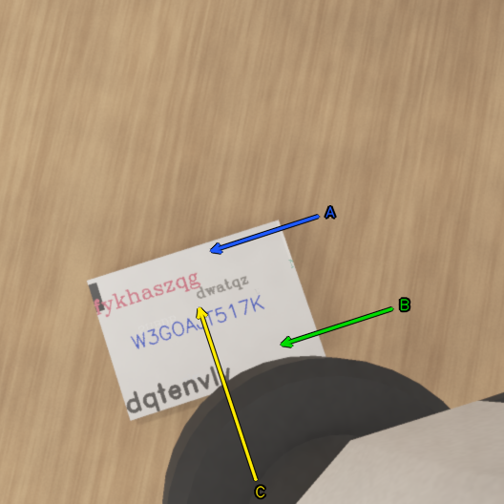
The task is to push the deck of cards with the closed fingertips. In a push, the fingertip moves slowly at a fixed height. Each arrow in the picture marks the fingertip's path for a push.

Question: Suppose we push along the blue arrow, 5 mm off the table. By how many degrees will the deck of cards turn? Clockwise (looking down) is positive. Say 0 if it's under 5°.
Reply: -23
